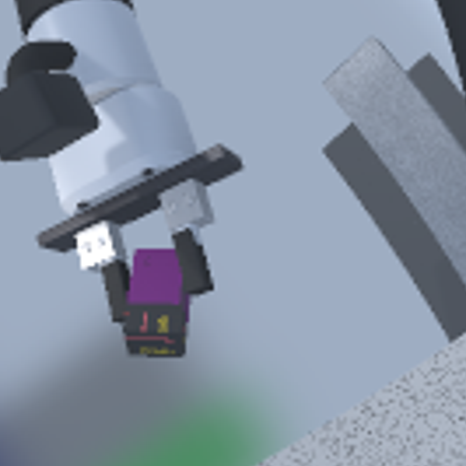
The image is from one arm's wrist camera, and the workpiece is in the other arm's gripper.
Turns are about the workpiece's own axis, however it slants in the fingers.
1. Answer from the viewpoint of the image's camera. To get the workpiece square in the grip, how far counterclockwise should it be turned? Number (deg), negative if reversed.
26.4

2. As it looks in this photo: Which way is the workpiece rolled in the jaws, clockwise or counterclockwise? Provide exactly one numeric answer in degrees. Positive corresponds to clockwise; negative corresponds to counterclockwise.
26.4
